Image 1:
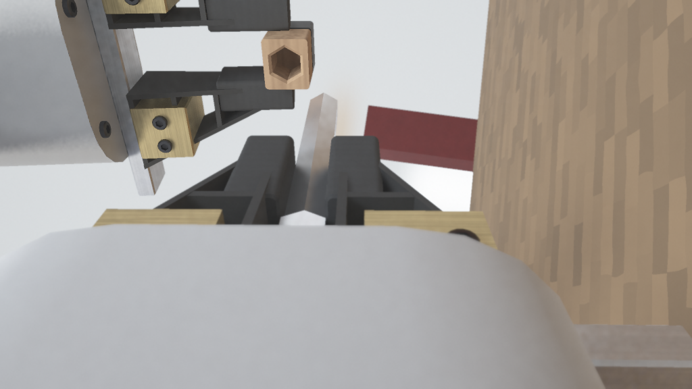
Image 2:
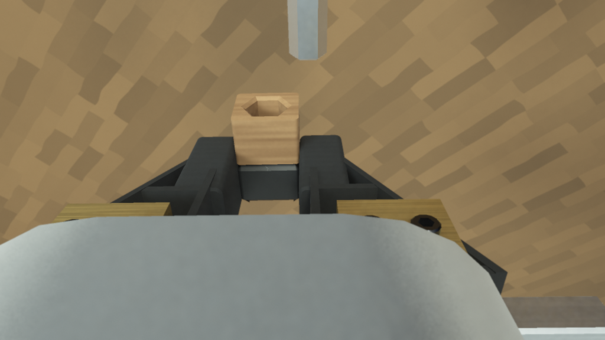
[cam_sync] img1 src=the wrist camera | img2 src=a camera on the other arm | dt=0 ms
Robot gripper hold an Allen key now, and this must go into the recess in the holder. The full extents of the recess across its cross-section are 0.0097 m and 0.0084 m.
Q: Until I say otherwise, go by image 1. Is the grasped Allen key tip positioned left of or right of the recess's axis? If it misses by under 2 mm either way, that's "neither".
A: Right
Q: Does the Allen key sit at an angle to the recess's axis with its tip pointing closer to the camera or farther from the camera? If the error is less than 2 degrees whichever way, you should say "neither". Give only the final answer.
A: neither
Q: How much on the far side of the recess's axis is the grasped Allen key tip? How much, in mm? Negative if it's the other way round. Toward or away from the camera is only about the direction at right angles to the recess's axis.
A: 6.0
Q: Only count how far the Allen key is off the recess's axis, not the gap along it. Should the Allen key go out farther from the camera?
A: No
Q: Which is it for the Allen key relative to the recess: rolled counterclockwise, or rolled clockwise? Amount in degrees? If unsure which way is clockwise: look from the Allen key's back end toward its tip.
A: Clockwise, 1 degree
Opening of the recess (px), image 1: [285, 64]
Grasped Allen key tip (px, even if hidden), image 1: [324, 106]
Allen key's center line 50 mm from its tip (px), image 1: [309, 203]
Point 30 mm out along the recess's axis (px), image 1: [269, 103]
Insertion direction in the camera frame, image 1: [0.02, -0.54, 0.84]
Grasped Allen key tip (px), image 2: [308, 55]
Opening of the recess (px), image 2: [266, 105]
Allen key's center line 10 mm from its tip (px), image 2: [307, 11]
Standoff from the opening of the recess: 7.5 mm
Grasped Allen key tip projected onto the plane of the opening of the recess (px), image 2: [308, 84]
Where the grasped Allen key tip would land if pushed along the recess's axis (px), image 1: [325, 97]
